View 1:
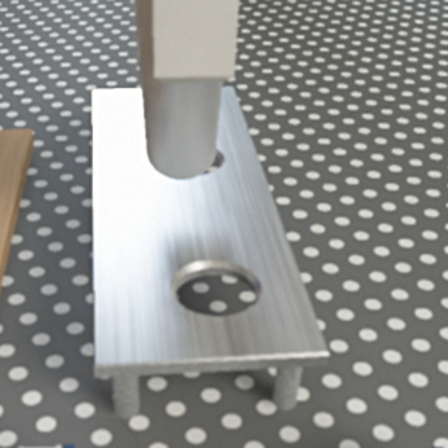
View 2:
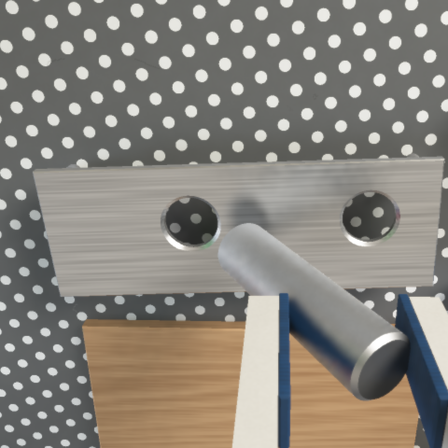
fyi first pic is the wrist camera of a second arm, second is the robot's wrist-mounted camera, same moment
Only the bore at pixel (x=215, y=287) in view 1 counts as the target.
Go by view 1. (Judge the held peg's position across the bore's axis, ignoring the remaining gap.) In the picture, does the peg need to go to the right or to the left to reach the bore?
It needs to go to the right.
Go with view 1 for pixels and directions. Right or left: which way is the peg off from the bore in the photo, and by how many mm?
Left, 8.6 mm
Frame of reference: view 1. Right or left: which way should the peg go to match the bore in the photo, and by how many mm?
Right, 8.6 mm
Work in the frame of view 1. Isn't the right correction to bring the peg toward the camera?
Yes
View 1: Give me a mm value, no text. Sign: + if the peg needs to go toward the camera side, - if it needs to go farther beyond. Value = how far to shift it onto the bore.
38.3
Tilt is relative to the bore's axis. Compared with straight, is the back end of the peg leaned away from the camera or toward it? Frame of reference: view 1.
Toward the camera
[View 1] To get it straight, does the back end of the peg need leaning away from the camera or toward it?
Away from the camera
